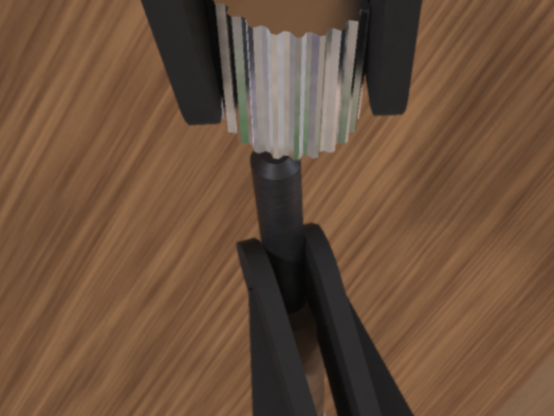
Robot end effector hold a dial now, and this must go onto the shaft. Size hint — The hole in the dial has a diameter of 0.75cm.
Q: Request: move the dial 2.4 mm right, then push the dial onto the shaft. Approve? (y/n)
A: No. That move goes the wrong way. Tilt the dial's tail end 2.8° left, pivoting on its leading end. Move the dial 2.4 mm left. Then guide it straight on.
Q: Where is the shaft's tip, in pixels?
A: (274, 152)
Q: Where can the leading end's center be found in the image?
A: (289, 105)
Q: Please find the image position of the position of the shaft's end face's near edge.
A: (275, 164)
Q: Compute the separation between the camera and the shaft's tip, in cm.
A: 10.1 cm
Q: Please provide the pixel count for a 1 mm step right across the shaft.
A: 7.2
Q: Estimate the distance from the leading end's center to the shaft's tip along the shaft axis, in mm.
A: 8.3 mm
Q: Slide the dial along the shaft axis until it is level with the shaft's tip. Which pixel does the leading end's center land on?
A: (291, 152)
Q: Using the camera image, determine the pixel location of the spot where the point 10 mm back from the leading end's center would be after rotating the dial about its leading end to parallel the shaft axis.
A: (285, 38)
